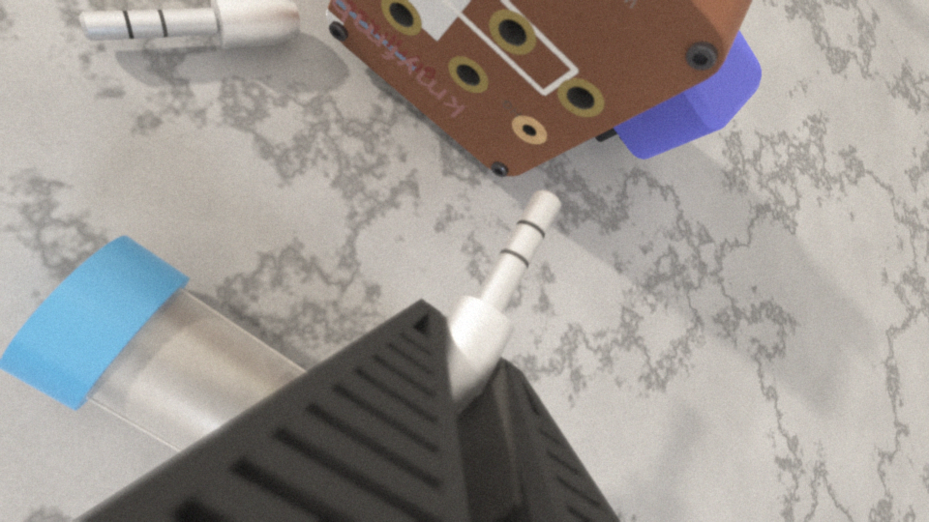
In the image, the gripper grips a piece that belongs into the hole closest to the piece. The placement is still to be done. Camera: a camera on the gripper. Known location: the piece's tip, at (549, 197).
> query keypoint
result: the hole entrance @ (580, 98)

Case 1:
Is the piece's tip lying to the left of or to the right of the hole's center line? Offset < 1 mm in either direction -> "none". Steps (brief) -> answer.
Tip at (549, 197), hole at (580, 98)
Gap along the axis ≈ 28.0 mm
Pushed straight in, it lands at (599, 105)
Its miss has a component of 20.6 px right
Scale that way ≈ 4.3 px/mm
Offset = 20.6 / 4.3 = 4.8 mm
Final answer: right

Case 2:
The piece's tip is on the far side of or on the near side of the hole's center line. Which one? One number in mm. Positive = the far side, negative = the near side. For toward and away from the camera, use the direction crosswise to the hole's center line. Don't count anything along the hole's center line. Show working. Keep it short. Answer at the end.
Tip at (549, 197), hole at (580, 98)
Gap along the axis ≈ 28.0 mm
Pushed straight in, it lands at (599, 105)
Its miss has a component of 2.5 px to the near side
Scale that way ≈ 3.01 px/mm
Offset = 2.5 / 3.01 = 0.8 mm
Final answer: -0.8
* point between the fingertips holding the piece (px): (447, 360)
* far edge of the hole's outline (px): (575, 107)
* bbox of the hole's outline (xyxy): [566, 86, 594, 109]
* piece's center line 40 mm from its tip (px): (458, 359)
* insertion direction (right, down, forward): [0.48, -0.80, 0.37]
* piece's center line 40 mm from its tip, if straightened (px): (458, 359)
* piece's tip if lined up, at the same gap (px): (528, 187)
